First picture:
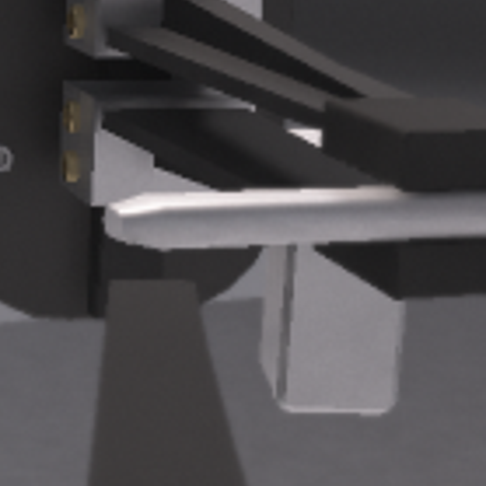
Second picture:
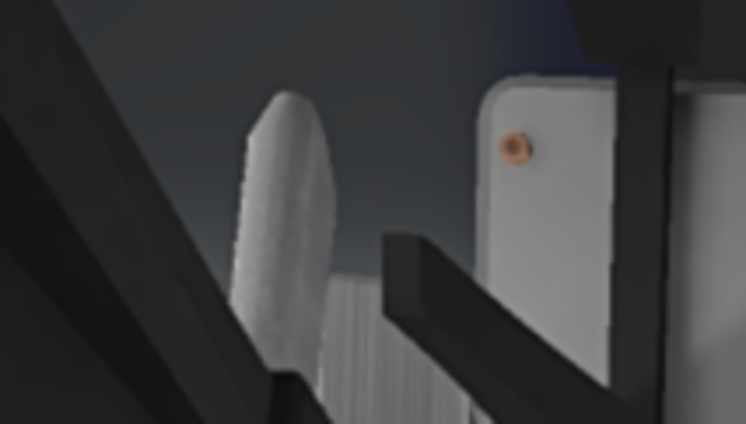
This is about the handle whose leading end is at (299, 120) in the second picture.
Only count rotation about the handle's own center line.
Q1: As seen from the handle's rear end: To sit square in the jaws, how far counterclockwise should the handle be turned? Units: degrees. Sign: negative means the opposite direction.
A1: 5.2
